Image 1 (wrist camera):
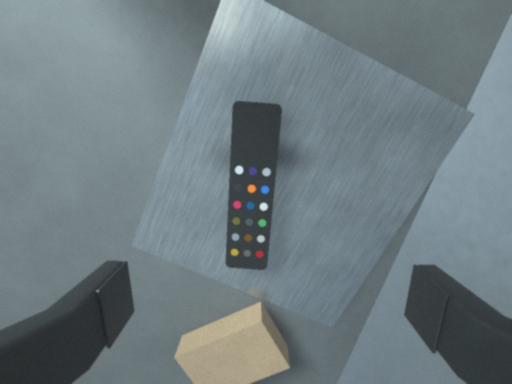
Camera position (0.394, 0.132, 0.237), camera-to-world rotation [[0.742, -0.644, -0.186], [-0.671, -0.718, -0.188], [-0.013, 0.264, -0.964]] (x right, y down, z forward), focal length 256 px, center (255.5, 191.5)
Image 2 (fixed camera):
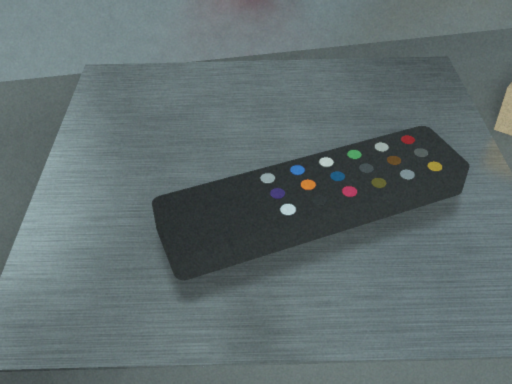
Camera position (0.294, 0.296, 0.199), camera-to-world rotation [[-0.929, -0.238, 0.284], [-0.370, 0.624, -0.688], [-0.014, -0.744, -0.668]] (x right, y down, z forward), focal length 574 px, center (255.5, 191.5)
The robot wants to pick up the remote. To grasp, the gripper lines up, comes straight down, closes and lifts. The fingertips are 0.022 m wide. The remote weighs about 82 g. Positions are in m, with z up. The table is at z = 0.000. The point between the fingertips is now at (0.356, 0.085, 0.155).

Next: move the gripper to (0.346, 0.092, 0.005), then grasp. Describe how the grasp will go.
It's held firmly, and lifts cleanly.

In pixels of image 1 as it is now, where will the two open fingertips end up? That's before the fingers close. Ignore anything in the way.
(195, 189) and (305, 190)

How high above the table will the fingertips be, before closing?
0.005 m
